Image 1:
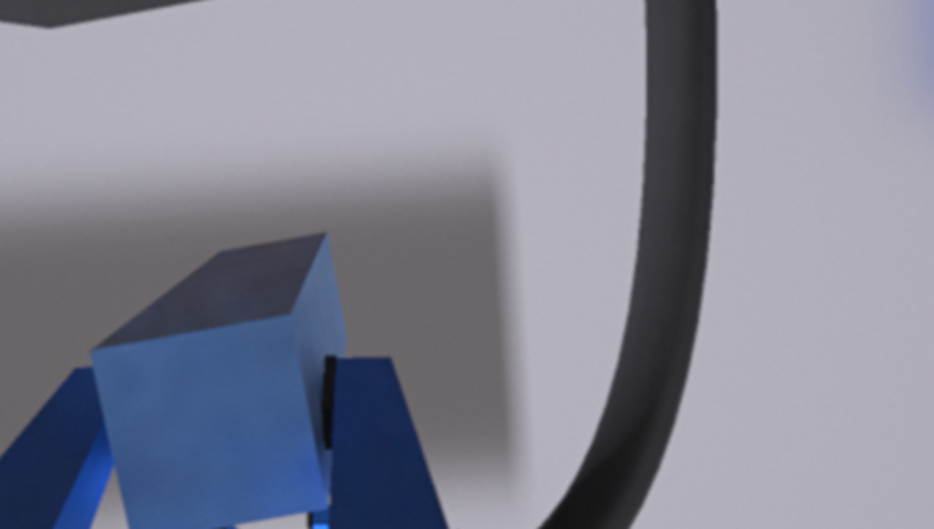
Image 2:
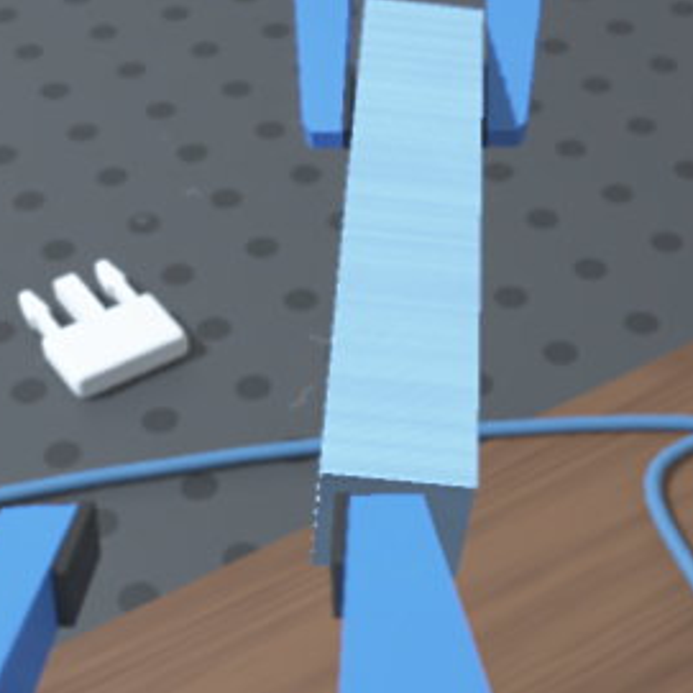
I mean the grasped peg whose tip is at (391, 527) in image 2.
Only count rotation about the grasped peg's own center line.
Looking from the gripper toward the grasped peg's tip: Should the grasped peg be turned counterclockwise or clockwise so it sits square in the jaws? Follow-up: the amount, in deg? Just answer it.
8° clockwise
